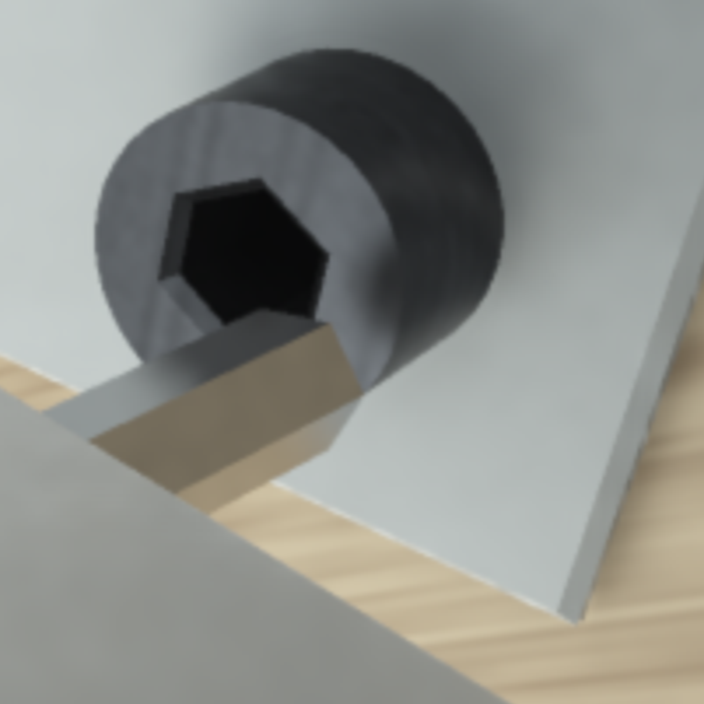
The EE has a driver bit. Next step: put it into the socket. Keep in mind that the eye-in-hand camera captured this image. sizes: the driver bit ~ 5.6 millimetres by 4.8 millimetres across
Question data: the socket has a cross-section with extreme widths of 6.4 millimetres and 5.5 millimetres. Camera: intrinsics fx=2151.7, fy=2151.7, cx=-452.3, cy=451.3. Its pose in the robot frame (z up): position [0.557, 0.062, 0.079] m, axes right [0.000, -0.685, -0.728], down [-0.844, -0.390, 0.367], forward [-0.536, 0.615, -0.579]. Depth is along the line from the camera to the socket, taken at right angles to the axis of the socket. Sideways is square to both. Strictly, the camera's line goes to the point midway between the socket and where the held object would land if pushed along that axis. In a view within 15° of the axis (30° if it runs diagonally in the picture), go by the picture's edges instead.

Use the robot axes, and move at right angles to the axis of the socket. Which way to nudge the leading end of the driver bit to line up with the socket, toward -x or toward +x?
+x
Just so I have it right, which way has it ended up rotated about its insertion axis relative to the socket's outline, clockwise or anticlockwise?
Clockwise
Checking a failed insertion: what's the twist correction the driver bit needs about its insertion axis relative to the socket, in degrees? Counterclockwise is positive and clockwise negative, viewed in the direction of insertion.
16°
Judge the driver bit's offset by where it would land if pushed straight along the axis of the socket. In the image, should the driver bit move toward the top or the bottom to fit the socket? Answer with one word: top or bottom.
top
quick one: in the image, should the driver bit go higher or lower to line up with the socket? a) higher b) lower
a
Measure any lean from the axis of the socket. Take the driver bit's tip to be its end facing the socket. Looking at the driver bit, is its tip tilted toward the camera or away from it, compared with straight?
toward
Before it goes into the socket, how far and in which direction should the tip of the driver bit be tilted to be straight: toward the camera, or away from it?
2° away from the camera
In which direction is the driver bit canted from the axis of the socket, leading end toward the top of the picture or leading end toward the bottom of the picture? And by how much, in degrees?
Down, 4°
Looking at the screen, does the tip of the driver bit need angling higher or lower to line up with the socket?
Higher
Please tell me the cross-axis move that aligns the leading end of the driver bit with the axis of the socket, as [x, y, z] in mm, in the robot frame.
[0.9, 5.2, 0.0]
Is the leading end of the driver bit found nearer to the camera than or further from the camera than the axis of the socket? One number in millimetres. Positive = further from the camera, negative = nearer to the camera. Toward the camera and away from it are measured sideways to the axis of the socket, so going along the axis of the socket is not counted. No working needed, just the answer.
-2.7
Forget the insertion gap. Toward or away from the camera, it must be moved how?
Away from the camera
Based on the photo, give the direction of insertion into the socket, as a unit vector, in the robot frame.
[0.00, 0.00, -1.00]
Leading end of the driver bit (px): x=300, y=376
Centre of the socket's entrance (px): x=240, y=268
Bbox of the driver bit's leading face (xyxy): [238, 308, 366, 445]
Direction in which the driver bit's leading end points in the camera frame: [0.78, -0.32, 0.54]
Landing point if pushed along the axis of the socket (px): x=360, y=337
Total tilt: 5°
